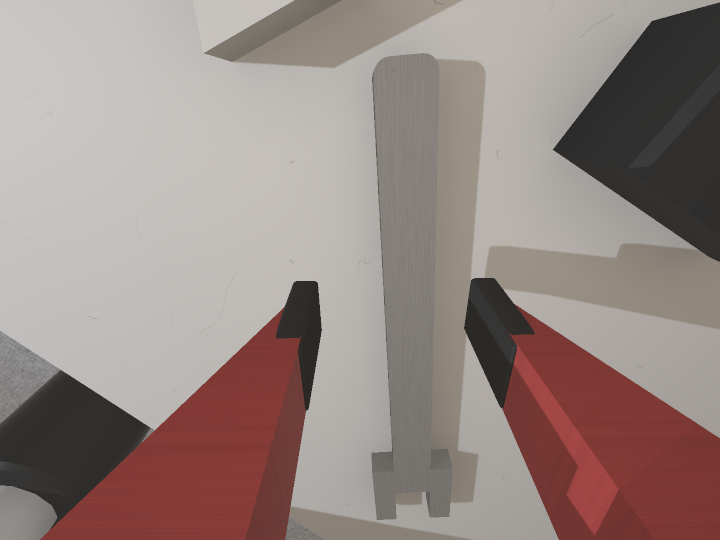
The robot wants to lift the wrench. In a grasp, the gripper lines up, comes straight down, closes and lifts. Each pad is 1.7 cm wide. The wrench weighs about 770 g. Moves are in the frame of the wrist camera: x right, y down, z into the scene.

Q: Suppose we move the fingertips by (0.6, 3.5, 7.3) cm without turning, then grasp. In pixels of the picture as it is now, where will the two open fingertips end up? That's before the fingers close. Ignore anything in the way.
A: (346, 356) and (435, 355)

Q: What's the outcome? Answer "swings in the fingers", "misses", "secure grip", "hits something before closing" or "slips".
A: secure grip

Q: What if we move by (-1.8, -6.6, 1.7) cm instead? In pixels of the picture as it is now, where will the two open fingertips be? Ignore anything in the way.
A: (277, 130) and (404, 127)

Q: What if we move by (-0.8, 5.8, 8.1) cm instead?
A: (321, 392) and (407, 391)

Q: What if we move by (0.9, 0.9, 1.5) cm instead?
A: (348, 327) and (478, 325)

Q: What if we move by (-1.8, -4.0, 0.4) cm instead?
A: (270, 190) and (412, 187)
